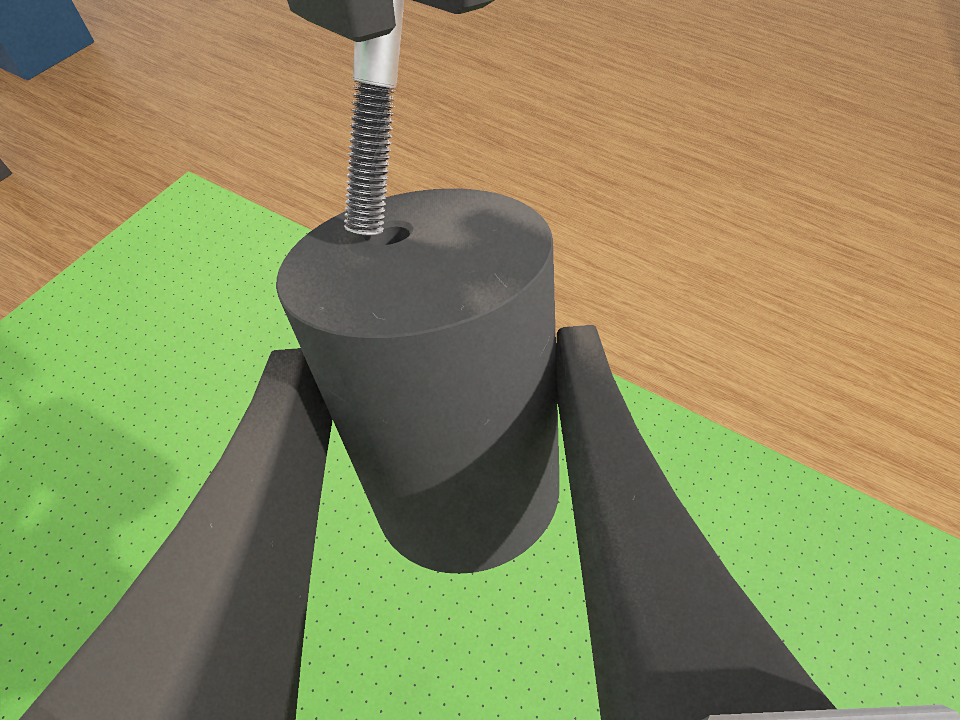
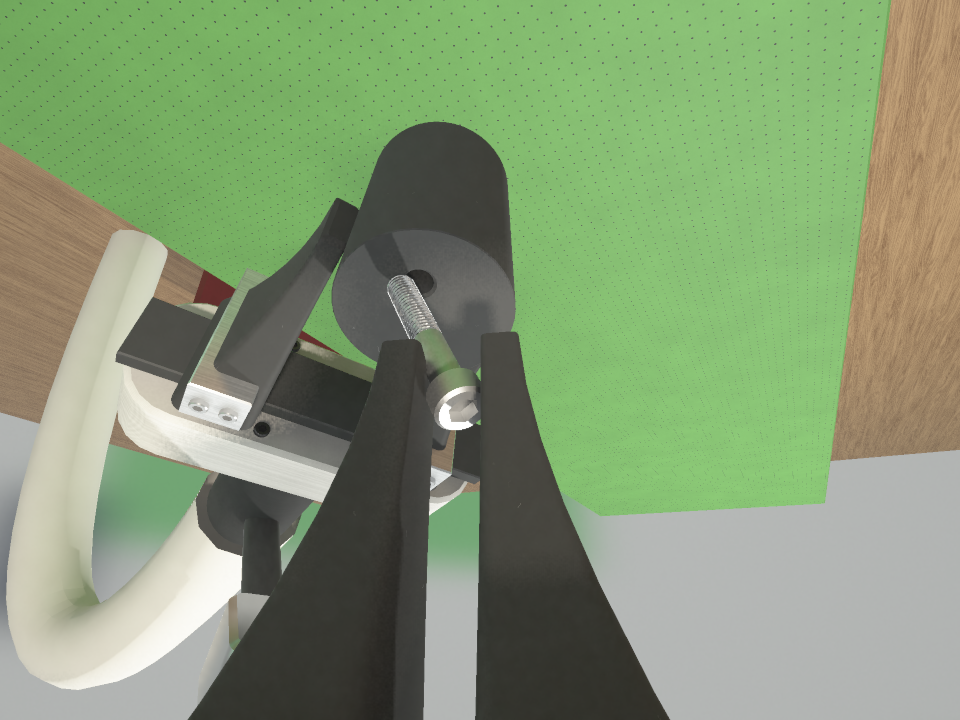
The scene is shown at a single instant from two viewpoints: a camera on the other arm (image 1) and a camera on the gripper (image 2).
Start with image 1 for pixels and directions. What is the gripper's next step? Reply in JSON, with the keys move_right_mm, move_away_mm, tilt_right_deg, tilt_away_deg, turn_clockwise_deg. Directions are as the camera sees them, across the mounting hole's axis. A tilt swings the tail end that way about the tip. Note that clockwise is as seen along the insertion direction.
{"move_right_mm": 3.6, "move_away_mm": 0.7, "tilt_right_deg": -20, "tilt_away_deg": -10, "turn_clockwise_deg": 0}
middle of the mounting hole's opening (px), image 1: (388, 232)
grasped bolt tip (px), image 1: (363, 230)
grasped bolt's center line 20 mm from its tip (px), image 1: (374, 84)
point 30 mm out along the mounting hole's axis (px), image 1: (331, 5)
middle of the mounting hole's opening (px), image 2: (418, 283)
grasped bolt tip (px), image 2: (400, 286)
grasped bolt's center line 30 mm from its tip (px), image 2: (445, 374)
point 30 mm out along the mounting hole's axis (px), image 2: (402, 384)
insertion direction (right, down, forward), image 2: [0.01, -0.68, 0.73]
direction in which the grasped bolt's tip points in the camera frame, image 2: [-0.36, -0.60, 0.72]
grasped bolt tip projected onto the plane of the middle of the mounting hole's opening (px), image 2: (401, 281)
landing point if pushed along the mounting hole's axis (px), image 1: (366, 239)
